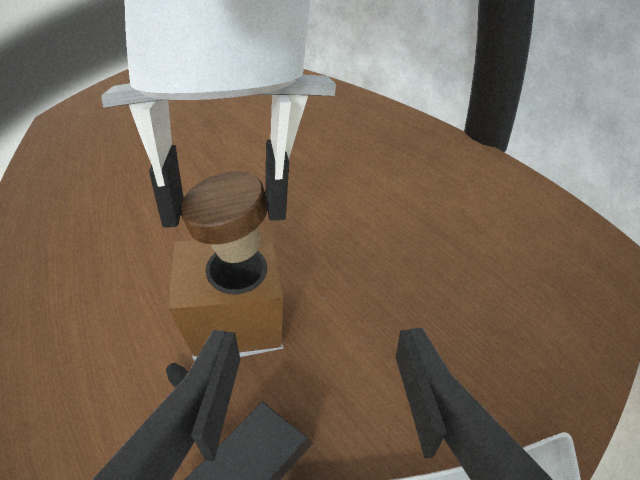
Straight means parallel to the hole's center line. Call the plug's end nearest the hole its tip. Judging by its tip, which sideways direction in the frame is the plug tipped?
Right

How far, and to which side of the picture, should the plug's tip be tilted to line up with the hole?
10° to the left

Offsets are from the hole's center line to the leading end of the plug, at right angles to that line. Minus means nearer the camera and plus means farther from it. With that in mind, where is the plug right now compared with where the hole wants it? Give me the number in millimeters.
+5.6 mm

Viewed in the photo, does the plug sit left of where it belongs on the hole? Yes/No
No
